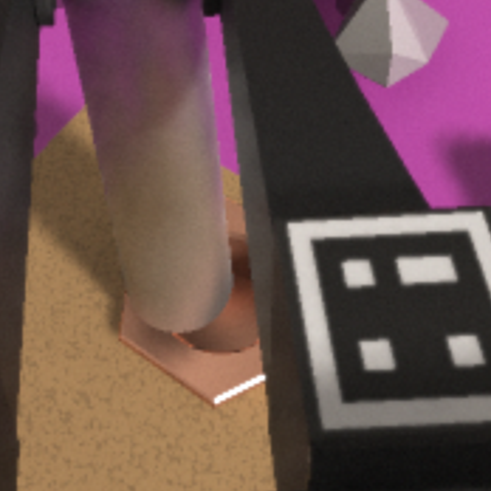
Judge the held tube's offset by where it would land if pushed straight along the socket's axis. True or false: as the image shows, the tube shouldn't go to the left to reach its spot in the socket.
True

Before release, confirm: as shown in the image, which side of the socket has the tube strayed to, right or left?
Left

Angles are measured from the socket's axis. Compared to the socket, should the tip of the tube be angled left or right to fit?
Left.

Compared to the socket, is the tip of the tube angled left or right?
Right.
